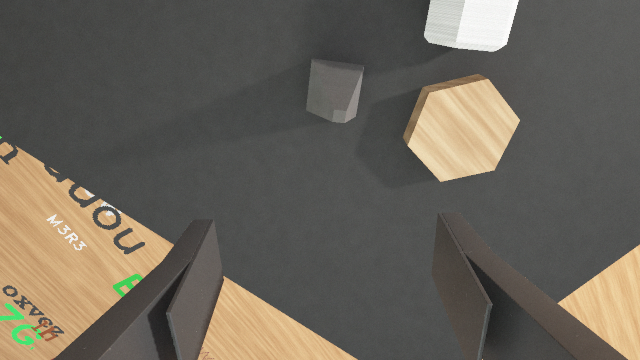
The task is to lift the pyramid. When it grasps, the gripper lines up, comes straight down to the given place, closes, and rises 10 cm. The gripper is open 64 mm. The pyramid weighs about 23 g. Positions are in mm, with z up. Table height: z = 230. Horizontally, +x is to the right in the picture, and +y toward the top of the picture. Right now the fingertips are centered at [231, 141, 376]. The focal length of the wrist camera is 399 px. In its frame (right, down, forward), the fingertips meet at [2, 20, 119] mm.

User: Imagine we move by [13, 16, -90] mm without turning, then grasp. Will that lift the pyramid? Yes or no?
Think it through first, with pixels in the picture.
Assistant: Open fingertips: [284, 115] and [416, 111]
Their height above the table: 55 mm
Way in: clear.
The fingers overlap it by 7 mm from their tips.
Width at the pads: 10 mm
Once gripped, the pads press on it about 10° from head-on.
Weight: about 23 g
Center of mass: [335, 95], 0 mm horizontally from the middle of where it's gripped
The pads can hold that.
Answer: Yes

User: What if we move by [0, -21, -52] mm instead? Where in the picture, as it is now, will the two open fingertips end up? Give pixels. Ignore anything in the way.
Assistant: [251, 221] and [397, 217]

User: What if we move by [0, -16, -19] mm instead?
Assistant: [236, 257] and [414, 252]

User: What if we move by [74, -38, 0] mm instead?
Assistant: [449, 344] and [639, 339]
